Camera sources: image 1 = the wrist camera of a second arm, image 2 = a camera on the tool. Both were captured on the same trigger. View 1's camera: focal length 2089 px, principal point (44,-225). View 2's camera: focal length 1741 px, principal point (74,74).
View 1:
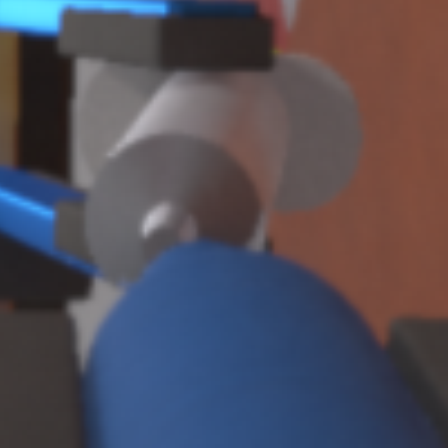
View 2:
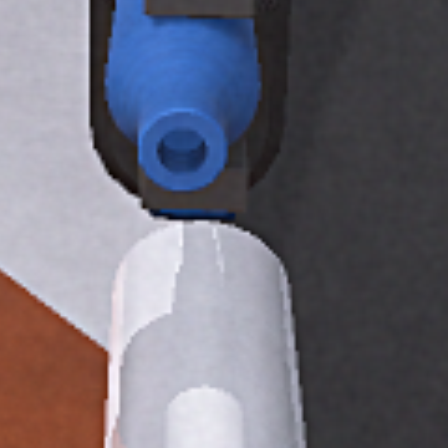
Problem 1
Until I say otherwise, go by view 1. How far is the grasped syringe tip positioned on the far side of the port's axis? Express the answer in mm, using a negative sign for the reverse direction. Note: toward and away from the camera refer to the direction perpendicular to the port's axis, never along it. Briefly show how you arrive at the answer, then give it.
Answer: View 1: leading end at (162,247), port at (202,308)
View 2: leading end at (199,235), port at (182,151)
Let g be the gap along the axis, d the offset away from view 1's camera, and s the offset to the right in view 1
s ≈ -1.8 mm
In view 1 it looks 6.3 mm out along the axis: 0.26 g - 0.96 d - 0.02 s = 6.3
In view 2 it looks 8.8 mm out along the axis: 0.35 g + 0.31 d + 0.89 s = 8.8
Solving: g = 28.6 mm, d = 1.2 mm
Answer: 1.2
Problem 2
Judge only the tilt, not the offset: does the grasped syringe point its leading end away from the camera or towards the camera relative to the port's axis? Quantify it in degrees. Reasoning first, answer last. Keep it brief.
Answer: Leading end at (162,247)
50 mm back along its center line: (206,154)
If it were straight, that would be at (134,147)
The difference has a component of 27.0 px away from the camera
At about 8.64 px/mm, that's 27.0 / 8.64 = 3.1 mm
Its tail end leans asin(3.1 / 50) = 4° that way, so its leading end points towards the camera
Answer: towards, 4 degrees
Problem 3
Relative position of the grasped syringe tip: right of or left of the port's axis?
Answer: left
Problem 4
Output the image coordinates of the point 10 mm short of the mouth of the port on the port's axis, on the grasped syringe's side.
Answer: (192,277)
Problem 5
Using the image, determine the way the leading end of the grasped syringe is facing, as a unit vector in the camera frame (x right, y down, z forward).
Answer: [-0.16, -0.01, -0.99]
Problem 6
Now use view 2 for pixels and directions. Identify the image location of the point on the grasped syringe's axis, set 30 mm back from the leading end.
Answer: (204,417)
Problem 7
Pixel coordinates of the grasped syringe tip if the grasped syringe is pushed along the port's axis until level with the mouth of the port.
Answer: (197,142)
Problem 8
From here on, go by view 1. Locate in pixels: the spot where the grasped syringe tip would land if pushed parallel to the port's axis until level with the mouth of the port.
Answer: (185,331)
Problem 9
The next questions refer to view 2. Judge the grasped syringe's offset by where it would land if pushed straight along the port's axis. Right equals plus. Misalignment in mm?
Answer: 1.8 mm
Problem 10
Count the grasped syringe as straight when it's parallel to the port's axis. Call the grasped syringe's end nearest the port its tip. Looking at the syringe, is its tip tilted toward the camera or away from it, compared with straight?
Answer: toward
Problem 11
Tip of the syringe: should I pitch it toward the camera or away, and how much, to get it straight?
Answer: Away, 10°
